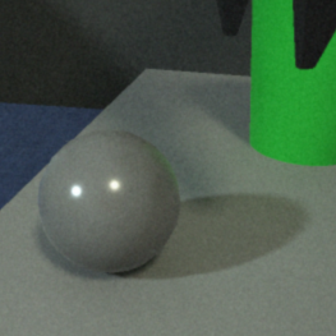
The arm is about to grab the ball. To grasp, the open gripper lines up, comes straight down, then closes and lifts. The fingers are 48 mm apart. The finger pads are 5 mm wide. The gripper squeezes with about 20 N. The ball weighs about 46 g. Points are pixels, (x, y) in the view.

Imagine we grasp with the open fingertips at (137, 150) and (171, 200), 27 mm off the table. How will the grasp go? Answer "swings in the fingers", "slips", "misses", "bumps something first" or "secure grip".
bumps something first
